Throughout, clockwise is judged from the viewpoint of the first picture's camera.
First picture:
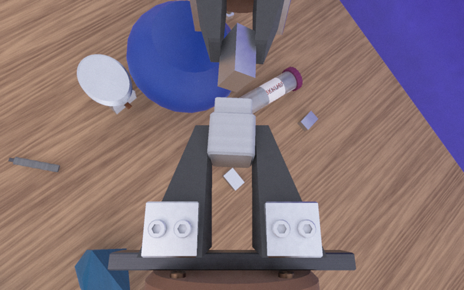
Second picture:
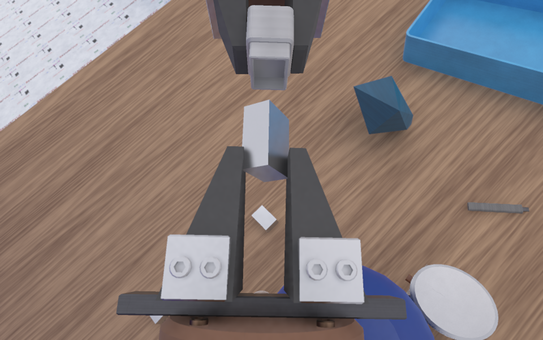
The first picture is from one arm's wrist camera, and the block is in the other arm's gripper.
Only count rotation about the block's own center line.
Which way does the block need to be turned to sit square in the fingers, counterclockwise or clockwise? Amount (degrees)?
Counterclockwise, 30°
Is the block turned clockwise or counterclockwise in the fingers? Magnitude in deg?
Clockwise, 30°
